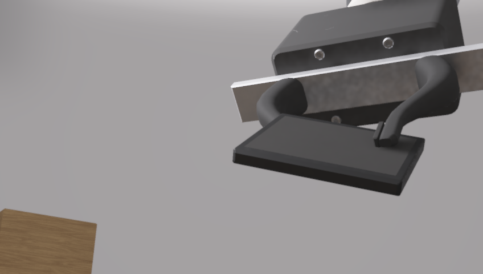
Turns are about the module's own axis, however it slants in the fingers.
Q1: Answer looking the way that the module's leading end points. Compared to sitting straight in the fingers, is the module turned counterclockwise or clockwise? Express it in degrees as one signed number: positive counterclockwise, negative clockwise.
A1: +17
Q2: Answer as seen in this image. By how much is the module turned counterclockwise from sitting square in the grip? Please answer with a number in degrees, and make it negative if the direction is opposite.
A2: -17
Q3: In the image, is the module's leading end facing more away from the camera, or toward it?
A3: toward
